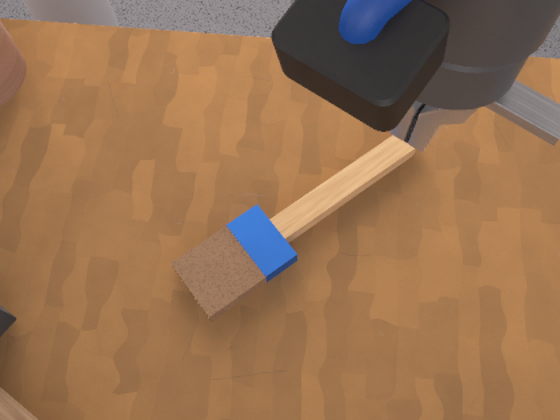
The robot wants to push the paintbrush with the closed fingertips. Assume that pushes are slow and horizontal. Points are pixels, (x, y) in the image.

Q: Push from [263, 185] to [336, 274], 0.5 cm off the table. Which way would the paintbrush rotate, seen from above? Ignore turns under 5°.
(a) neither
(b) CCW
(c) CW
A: c
